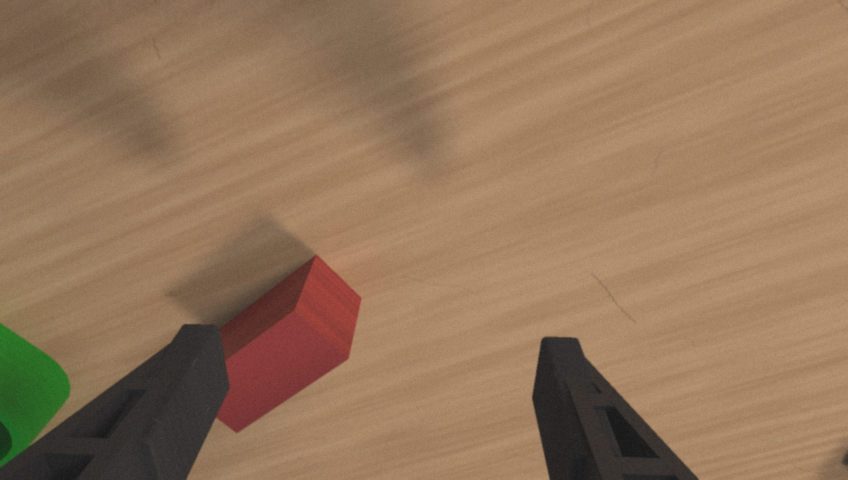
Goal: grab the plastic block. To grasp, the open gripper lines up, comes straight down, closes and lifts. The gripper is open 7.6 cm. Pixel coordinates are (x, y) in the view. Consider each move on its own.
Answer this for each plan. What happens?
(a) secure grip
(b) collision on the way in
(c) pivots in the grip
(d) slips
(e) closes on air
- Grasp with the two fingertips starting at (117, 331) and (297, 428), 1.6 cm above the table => d
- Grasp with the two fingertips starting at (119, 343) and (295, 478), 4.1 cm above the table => e
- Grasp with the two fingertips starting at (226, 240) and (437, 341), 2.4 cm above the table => d
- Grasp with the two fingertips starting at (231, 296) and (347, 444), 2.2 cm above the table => a
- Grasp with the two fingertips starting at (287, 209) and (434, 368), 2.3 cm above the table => e
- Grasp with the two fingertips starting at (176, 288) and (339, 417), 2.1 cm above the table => a
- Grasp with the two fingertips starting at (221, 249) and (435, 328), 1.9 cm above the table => d
